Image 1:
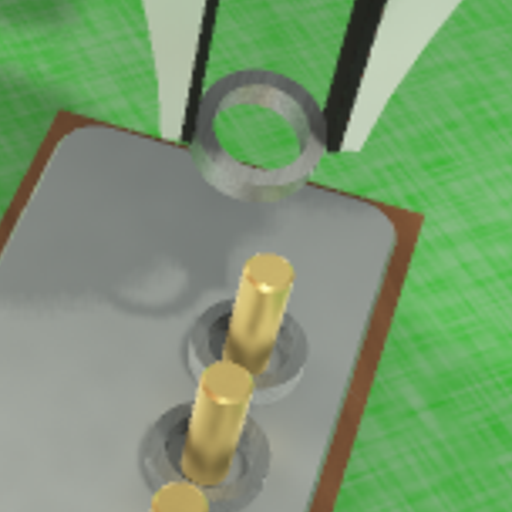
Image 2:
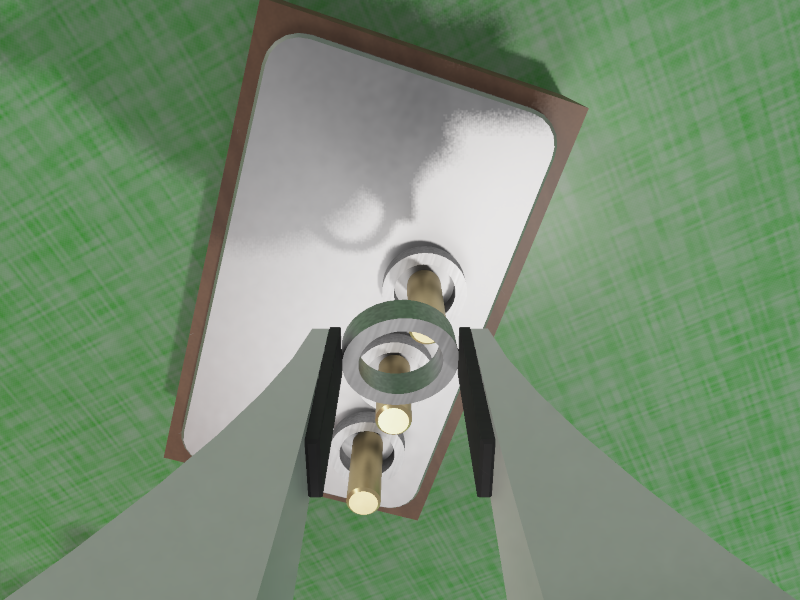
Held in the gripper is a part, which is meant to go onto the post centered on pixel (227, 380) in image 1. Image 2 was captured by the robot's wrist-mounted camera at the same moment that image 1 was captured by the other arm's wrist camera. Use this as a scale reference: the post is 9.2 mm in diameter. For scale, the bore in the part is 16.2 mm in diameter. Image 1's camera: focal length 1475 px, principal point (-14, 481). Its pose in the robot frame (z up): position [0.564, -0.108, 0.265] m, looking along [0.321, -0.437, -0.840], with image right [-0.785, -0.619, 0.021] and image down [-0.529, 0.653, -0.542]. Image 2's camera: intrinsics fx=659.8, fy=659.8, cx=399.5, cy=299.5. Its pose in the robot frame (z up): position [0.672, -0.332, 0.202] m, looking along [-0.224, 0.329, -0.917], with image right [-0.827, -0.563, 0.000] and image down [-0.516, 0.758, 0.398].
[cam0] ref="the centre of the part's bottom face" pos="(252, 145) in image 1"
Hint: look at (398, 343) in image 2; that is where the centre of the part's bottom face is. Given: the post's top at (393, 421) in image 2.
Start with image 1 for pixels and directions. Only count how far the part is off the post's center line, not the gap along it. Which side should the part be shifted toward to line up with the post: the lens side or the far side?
the lens side

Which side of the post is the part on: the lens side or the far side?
the far side

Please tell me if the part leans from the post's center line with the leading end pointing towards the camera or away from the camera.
away

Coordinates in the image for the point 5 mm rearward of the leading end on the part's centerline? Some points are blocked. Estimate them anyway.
(260, 129)

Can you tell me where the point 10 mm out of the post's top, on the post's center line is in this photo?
(237, 344)

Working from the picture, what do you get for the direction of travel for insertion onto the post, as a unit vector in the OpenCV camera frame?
[-0.02, 0.54, 0.84]

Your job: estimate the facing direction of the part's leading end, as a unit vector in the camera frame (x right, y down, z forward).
[-0.09, 0.31, 0.95]

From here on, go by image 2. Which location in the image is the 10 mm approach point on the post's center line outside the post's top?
(393, 445)

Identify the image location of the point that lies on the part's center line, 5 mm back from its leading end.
(400, 361)

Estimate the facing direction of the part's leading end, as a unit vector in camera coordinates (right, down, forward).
[-0.08, -0.61, 0.79]

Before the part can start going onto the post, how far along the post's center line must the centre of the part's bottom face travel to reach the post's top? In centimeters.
2.25 cm

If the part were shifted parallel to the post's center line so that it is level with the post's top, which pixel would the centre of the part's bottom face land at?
(398, 298)

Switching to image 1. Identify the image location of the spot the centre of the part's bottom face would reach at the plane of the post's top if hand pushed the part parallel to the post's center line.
(231, 235)

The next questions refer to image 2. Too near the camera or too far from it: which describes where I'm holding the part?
Too near the camera.
